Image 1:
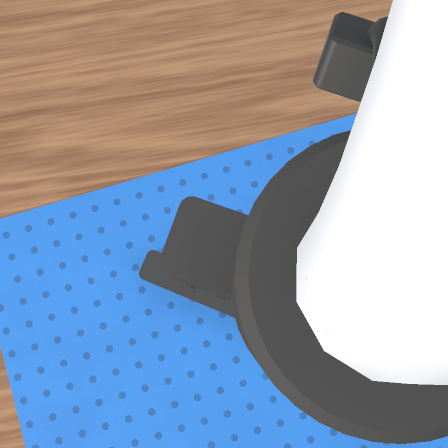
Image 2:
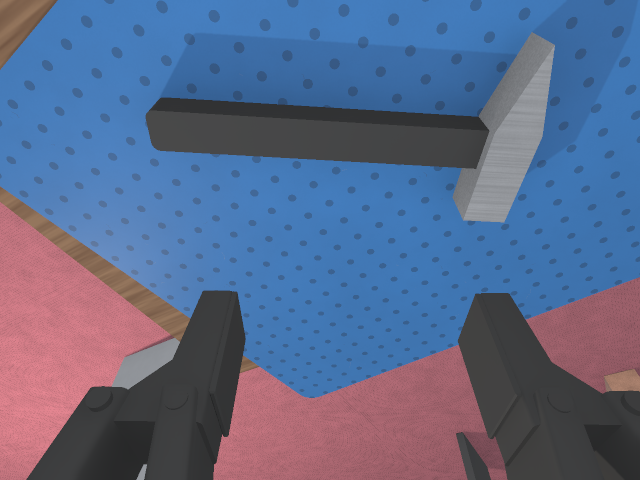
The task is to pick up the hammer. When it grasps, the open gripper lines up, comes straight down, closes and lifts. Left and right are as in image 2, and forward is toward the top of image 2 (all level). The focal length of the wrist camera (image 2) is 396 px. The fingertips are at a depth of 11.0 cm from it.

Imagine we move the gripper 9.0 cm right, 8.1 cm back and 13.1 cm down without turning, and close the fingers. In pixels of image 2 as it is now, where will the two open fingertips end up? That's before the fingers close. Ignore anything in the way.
(423, 240) and (517, 241)

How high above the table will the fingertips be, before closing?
1.7 cm

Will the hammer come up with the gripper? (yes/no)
no

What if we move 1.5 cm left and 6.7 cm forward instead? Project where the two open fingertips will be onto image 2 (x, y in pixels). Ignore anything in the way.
(102, 58) and (467, 62)

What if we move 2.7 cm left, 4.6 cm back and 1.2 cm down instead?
(190, 369) and (356, 370)

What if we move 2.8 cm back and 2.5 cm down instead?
(261, 312) and (429, 314)

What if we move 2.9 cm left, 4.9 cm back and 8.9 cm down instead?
(224, 245) and (341, 246)

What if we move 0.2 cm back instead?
(243, 321) and (463, 323)

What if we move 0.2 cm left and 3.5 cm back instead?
(248, 384) and (433, 385)

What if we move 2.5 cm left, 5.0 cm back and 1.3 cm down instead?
(198, 374) and (360, 375)
